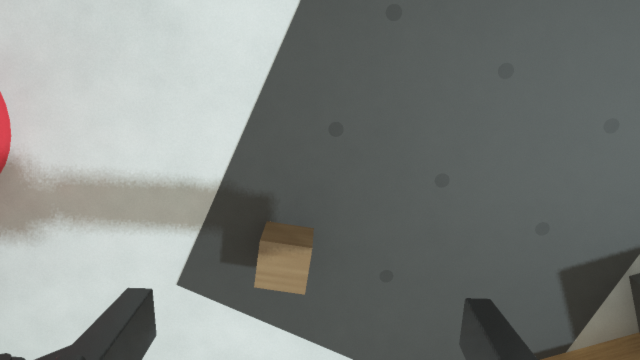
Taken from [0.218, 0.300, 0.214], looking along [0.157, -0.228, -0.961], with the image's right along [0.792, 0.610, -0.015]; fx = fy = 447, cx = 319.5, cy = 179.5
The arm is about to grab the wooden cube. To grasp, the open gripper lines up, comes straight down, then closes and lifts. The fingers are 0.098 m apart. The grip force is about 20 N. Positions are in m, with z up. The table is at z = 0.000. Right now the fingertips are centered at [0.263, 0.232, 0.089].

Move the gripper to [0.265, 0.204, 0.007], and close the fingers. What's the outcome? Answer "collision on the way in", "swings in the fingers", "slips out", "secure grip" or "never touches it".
secure grip

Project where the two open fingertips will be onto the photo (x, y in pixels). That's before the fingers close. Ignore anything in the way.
[188, 262] and [380, 268]

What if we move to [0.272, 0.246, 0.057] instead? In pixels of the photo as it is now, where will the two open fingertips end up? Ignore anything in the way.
[222, 254] and [478, 262]

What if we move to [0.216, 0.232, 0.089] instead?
[20, 227] and [344, 236]
